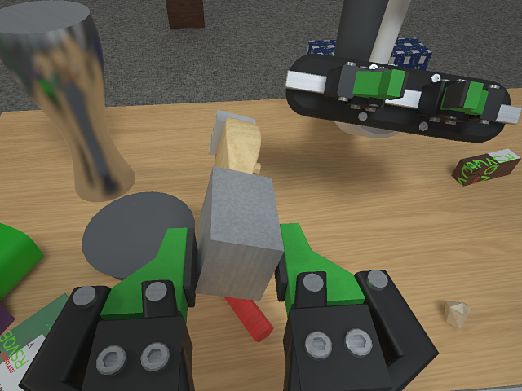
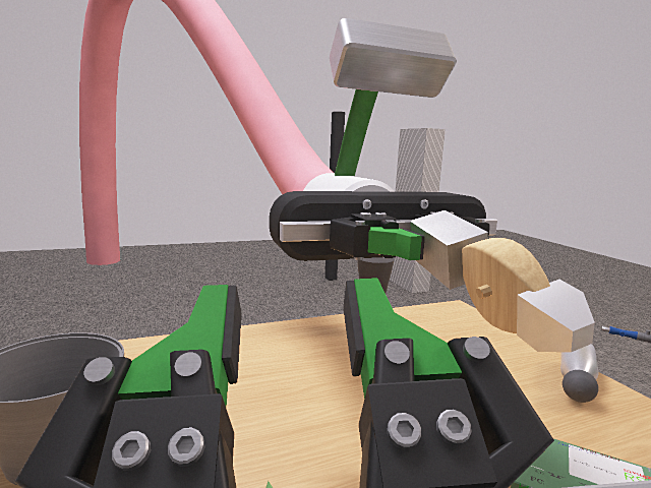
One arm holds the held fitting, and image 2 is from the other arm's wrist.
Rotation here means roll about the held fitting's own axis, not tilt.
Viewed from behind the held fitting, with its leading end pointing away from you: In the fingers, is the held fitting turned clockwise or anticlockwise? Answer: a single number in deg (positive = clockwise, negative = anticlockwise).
+16

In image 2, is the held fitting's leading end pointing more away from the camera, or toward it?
toward

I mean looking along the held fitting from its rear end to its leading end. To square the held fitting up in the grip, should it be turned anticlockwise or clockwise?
anticlockwise
